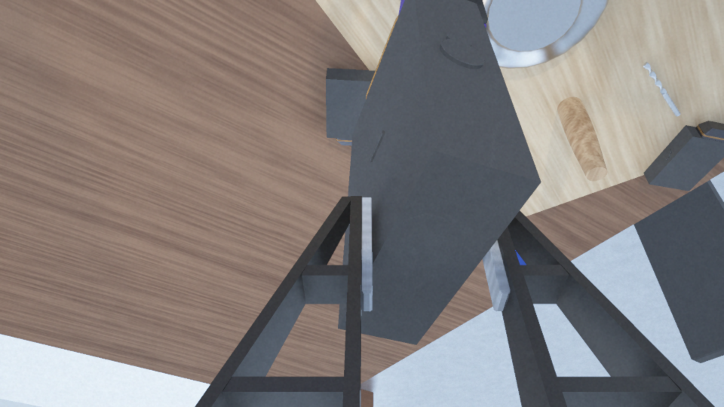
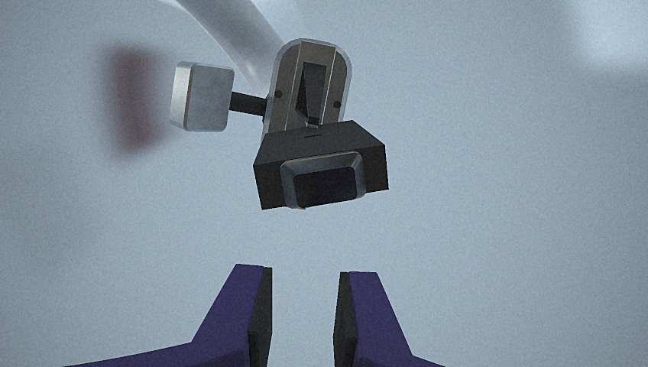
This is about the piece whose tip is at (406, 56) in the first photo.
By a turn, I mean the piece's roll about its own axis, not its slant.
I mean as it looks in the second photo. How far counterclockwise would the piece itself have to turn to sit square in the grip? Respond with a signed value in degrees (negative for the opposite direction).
-19
